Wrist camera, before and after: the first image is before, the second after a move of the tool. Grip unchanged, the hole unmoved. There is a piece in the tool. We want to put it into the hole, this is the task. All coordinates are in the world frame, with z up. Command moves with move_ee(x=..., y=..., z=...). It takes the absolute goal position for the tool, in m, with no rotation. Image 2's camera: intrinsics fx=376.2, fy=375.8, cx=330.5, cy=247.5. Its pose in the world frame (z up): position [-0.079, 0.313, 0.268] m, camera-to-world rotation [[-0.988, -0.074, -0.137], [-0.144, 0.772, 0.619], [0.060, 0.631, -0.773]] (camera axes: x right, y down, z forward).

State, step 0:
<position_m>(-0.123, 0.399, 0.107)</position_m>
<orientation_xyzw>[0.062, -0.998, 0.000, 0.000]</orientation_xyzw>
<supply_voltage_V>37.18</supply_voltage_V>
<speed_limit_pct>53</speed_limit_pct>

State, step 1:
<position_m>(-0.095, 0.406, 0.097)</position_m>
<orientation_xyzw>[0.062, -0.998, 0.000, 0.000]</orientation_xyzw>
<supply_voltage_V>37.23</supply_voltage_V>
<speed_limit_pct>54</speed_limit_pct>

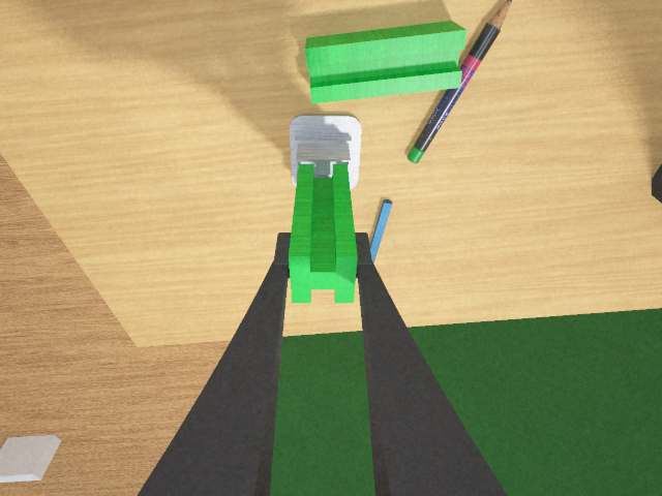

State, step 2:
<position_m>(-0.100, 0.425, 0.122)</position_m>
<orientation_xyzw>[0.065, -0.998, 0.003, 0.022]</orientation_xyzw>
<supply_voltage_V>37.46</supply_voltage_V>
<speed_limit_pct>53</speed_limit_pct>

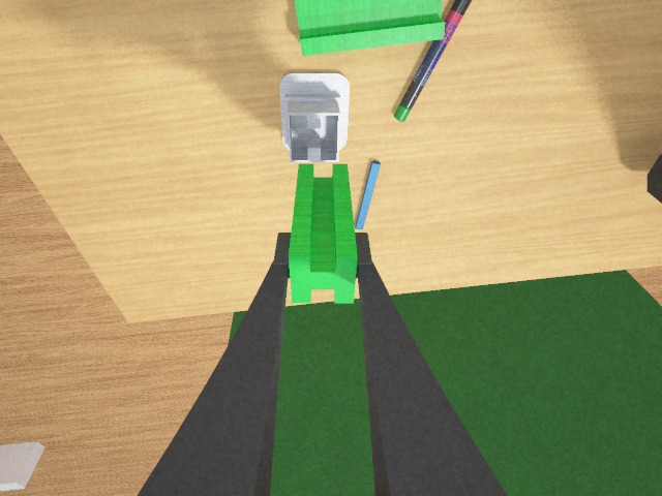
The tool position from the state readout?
(-0.100, 0.425, 0.122)
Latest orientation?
[0.065, -0.998, 0.003, 0.022]
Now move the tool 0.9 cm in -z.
move_ee(x=-0.100, y=0.425, z=0.113)
